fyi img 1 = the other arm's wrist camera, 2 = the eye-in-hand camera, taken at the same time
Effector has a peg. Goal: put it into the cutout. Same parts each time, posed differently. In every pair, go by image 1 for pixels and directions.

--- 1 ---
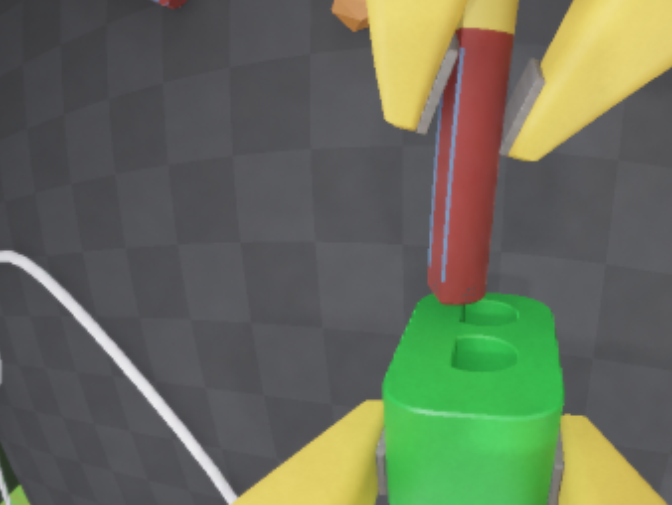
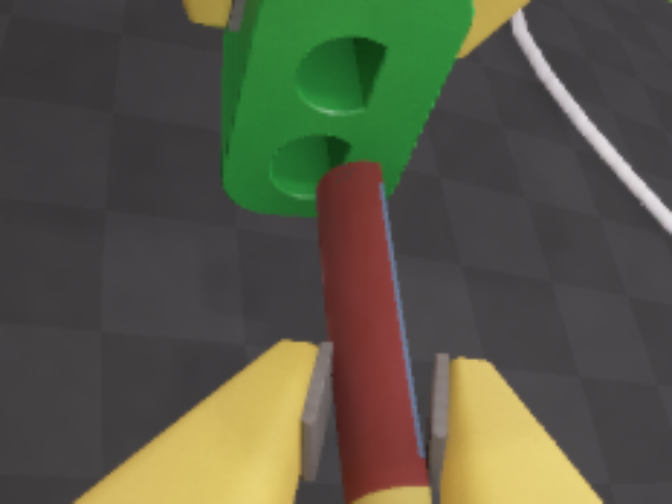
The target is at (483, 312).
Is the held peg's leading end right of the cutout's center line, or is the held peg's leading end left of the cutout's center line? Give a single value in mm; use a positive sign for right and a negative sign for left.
-6.0
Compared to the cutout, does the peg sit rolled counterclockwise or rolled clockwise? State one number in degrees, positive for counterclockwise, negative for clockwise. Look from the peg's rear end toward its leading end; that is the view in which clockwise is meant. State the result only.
21
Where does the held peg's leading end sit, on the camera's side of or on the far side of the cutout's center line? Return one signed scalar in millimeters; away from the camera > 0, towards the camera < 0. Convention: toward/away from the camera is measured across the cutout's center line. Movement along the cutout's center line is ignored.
0.5

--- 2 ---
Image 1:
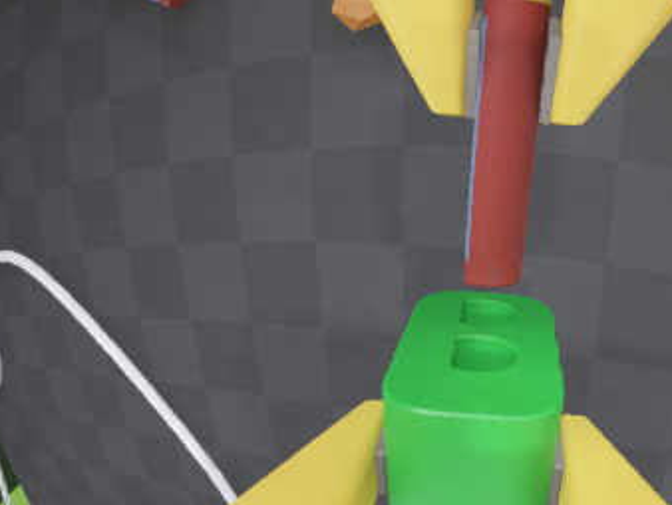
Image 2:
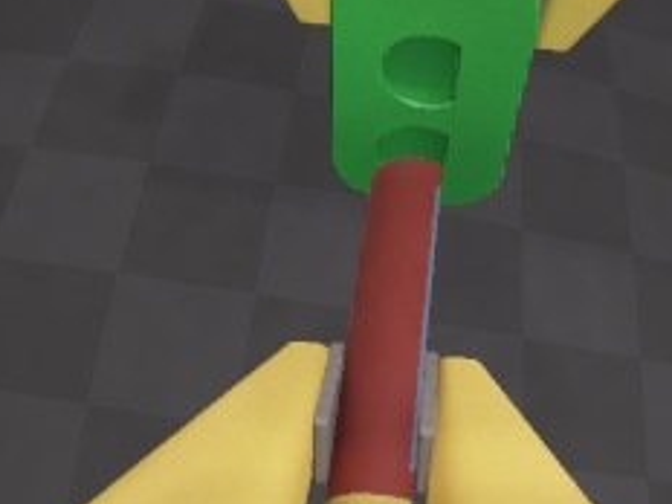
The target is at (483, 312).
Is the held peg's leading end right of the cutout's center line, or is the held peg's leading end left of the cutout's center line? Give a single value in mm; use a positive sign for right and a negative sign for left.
0.0
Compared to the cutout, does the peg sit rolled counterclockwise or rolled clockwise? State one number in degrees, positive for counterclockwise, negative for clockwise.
0
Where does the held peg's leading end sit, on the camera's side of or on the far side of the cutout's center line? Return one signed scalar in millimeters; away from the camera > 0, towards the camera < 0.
-3.1

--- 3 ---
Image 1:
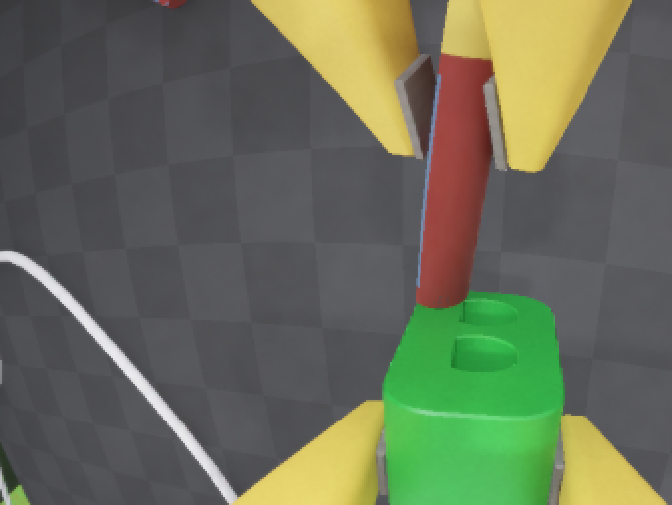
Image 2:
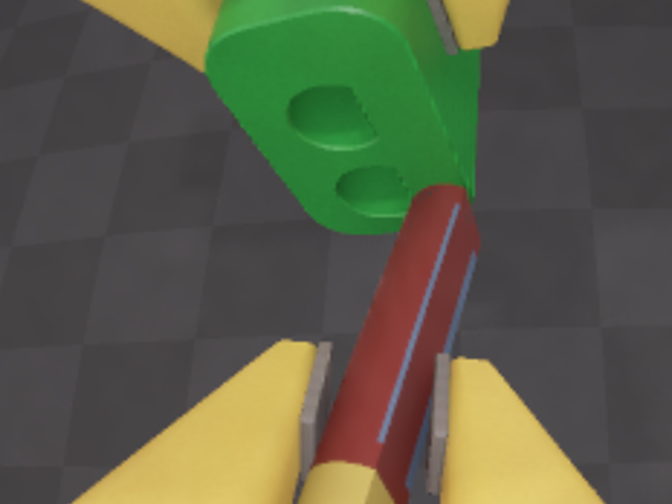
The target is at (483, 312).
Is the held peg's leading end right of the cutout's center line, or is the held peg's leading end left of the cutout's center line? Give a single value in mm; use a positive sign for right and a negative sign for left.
-8.9
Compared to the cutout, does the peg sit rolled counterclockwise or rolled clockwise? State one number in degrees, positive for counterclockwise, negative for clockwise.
2
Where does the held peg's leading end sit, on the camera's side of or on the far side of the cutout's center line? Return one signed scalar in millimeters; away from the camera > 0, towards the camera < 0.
5.6

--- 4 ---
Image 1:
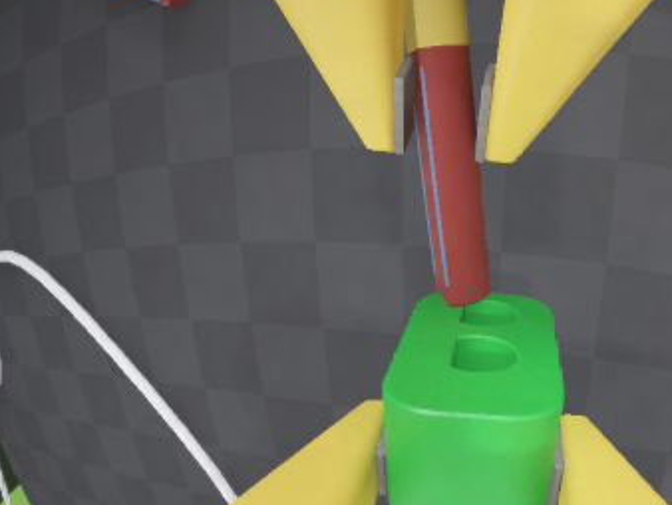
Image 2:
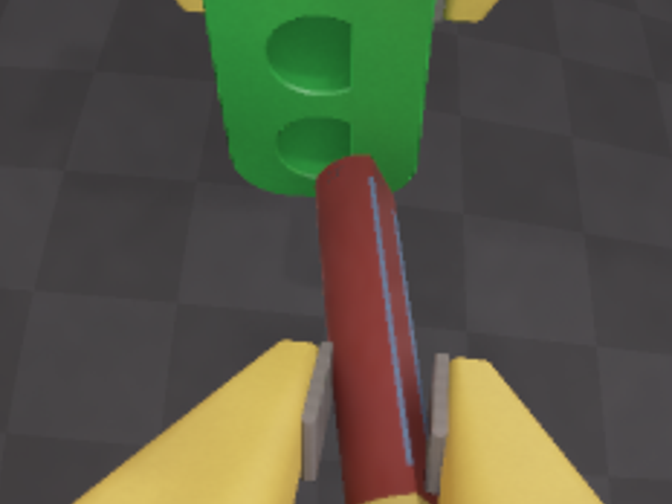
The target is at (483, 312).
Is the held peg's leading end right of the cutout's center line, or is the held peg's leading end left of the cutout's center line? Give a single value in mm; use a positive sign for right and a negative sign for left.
-4.6
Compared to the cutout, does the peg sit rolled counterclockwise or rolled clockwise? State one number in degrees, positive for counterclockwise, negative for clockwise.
20
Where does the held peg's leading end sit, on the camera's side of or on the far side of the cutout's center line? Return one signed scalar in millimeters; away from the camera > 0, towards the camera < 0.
5.7

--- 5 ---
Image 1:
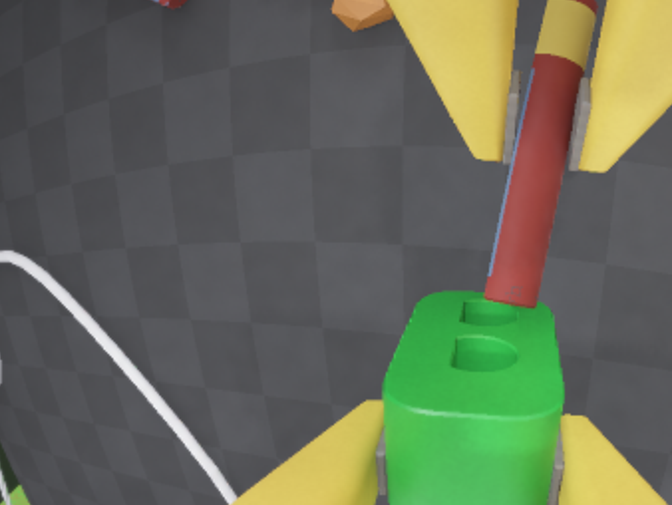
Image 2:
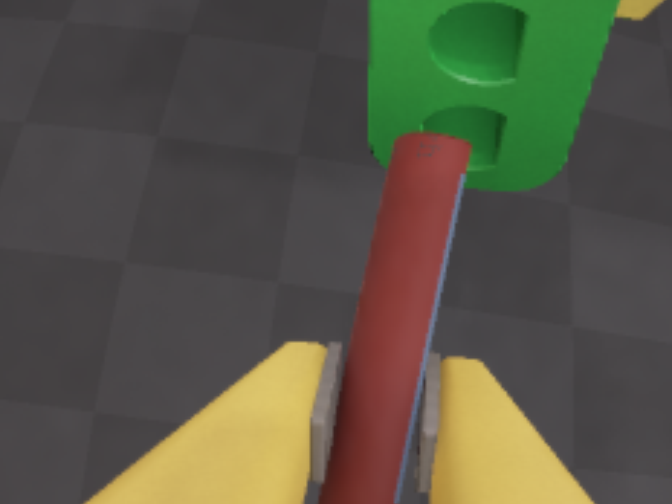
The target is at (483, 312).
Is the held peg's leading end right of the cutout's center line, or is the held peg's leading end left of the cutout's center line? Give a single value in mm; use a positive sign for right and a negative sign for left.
3.4
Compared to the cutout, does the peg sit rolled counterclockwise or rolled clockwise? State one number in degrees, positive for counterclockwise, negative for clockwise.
-1
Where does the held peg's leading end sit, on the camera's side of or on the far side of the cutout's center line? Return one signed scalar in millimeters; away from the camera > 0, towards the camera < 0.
-0.3
